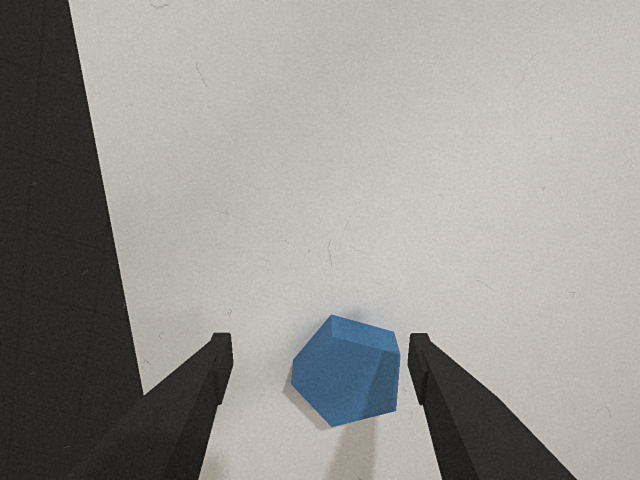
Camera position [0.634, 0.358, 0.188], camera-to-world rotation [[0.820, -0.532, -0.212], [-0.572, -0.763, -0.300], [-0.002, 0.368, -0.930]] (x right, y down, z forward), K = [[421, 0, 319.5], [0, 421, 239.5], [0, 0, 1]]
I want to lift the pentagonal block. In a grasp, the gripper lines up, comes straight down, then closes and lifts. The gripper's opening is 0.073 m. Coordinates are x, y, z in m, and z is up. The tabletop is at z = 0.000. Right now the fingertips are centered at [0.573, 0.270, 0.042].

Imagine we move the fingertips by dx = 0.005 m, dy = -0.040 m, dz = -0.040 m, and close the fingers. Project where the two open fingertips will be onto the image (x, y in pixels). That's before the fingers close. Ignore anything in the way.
[302, 351] and [440, 351]

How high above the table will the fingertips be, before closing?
0.003 m

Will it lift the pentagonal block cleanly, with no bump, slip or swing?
No
